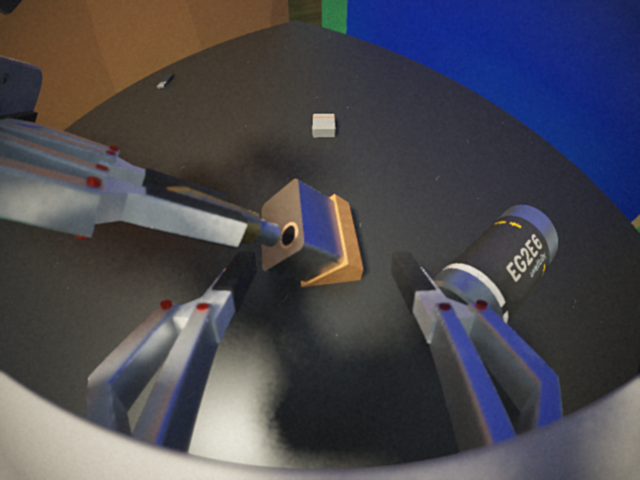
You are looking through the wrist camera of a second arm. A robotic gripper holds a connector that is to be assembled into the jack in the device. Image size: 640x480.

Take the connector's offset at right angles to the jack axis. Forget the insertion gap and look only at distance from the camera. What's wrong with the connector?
Too close to the camera.
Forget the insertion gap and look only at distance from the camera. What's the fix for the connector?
Move it away from the camera.
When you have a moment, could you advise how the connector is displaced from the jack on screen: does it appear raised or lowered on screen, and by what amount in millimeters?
Lowered, 3 mm
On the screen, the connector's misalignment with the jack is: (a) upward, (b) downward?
(b) downward
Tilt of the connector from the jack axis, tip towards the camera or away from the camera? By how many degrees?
Away, 1°
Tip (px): (275, 236)
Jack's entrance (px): (288, 235)
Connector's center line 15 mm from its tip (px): (249, 227)
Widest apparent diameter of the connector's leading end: 16 px
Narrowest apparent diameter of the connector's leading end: 9 px
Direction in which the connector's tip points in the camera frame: [0.68, 0.25, 0.69]
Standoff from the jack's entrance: 14 mm
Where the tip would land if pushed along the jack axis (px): (297, 245)
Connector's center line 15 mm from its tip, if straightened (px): (249, 226)
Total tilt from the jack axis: 3°
